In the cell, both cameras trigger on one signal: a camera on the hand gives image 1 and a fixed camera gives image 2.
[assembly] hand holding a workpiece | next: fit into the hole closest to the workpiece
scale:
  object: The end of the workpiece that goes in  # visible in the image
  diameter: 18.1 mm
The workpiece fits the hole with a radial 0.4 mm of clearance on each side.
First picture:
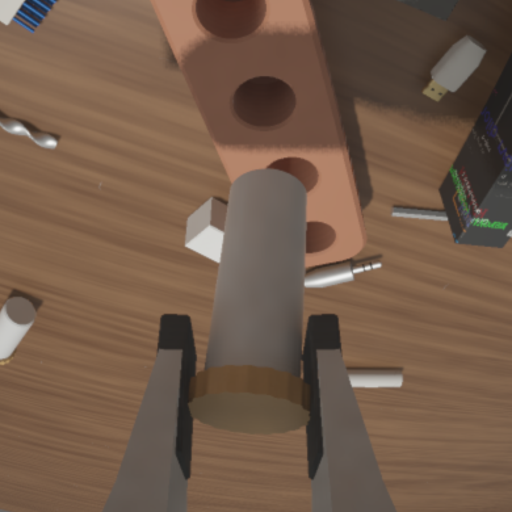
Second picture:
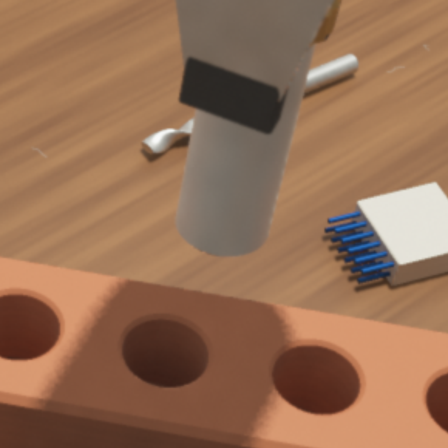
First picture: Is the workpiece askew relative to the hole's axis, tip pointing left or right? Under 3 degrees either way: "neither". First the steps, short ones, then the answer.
Tip at [268, 192]
50 mm back along its center line: [250, 395]
If it were straight, that would be at [274, 391]
The difference has a component of 24.4 px left
At about 5.54 px/mm, that's 24.4 / 5.54 = 4.4 mm
Its back end leans asin(4.4 / 50) = 5° that way, so its tip points right
Final answer: Right

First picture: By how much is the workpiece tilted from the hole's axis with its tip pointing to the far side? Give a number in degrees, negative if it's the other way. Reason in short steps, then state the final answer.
If it were straight, the workpiece would be seen about 46° from end-on
It's seen about 48° from end-on
Its back end leans 48 - 46 = 2° to the far side, so its tip points to the near side
Final answer: -2

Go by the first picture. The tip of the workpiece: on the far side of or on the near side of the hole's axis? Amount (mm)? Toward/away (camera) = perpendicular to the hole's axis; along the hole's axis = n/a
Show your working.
The first picture: tip at [268, 192], hole at [264, 104]
The second picture: tip at [221, 228], hole at [165, 350]
Let g be the gap along the axis, d the offset away from the first picture's camera, and s the offset to the right in the first picture
s ≈ 0.3 mm
In the first picture it looks 20.6 mm out along the axis: 0.6 g + 0.8 d = 20.6
In the second picture it looks 5.2 mm across the axis (right is positive): -0.98 d - 0.19 s = 5.2
Solving: g = 41.5 mm, d = -5.4 mm
Final answer: Near side, 5.4 mm
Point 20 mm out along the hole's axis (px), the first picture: [265, 148]
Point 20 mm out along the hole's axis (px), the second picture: [179, 290]
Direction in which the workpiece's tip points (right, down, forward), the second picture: [-0.02, 0.68, 0.74]
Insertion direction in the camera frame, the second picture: [-0.02, 0.60, 0.80]
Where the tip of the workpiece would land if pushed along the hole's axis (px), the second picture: [188, 360]
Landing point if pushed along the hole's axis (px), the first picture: [264, 89]

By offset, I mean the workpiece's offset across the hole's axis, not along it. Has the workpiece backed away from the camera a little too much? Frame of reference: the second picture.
No

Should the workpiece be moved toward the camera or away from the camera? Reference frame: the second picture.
away from the camera
